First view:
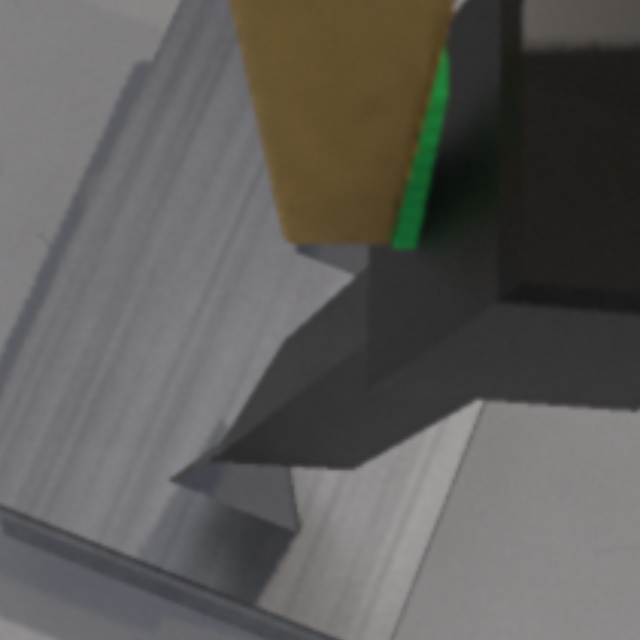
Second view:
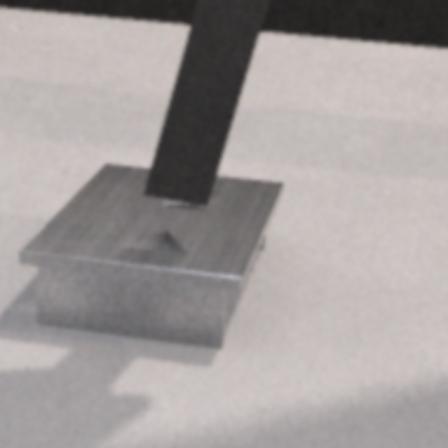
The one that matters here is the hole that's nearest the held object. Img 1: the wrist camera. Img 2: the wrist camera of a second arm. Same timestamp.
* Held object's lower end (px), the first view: [281, 424]
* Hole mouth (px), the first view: [249, 470]
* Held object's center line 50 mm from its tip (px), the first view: [455, 298]
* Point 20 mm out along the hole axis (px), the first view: [261, 401]
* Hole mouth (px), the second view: [159, 243]
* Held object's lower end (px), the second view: [172, 192]
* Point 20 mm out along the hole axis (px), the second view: [163, 157]
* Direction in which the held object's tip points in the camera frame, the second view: [-0.26, 0.92, 0.31]
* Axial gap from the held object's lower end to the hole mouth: 12 mm
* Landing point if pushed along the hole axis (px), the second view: [169, 242]
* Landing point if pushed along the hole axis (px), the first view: [273, 463]
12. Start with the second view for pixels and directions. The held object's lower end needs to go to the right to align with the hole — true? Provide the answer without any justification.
No
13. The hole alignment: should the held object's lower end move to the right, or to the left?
Left
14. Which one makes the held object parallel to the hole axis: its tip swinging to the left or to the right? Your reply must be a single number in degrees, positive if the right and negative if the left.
12
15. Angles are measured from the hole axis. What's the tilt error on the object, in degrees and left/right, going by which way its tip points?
12° left
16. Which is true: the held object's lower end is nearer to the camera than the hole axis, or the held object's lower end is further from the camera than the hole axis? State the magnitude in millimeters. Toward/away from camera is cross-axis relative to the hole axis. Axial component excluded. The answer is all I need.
Further, 1 mm
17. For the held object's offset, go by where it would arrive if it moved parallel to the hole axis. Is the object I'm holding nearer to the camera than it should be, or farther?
It's farther than it should be.
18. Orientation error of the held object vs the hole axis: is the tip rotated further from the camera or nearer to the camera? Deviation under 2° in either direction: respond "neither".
Further
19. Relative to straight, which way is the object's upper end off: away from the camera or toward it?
Its upper end is off toward the camera.
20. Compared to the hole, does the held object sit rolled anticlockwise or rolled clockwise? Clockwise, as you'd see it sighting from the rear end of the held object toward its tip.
Anticlockwise
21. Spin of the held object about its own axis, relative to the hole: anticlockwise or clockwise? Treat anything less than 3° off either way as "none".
Anticlockwise
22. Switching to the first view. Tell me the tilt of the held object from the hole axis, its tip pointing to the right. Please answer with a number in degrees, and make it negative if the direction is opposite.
-12
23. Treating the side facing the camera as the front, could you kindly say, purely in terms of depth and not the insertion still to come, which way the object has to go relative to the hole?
Toward the front
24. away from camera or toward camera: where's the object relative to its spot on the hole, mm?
away from camera, 1 mm
